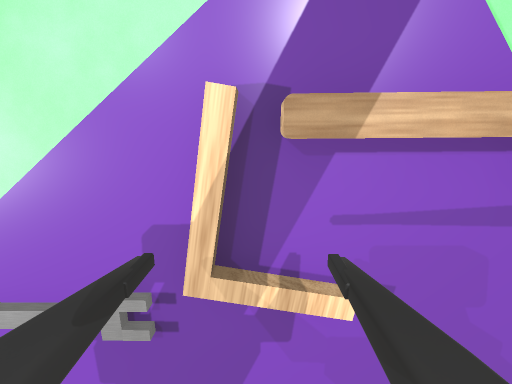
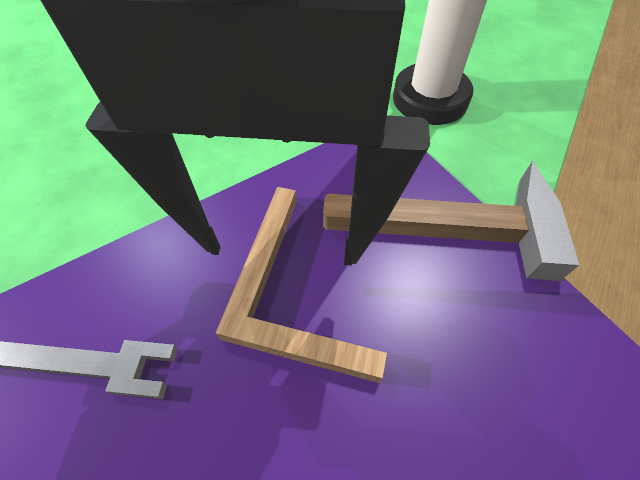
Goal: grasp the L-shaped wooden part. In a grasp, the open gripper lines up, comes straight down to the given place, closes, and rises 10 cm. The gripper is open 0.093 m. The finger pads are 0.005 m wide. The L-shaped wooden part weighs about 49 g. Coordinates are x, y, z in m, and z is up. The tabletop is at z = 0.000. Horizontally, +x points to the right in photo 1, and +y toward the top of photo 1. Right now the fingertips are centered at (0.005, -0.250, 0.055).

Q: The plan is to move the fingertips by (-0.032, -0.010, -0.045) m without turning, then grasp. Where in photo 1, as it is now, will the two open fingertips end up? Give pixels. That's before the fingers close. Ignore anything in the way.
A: (138, 240) and (265, 240)

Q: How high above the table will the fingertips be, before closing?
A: 0.010 m

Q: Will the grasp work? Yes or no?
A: Yes

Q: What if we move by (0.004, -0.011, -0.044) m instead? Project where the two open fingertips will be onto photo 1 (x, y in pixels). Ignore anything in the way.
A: (186, 242) and (314, 242)

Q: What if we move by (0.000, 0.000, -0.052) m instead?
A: (184, 224) and (308, 224)

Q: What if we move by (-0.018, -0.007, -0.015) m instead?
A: (136, 256) and (289, 256)
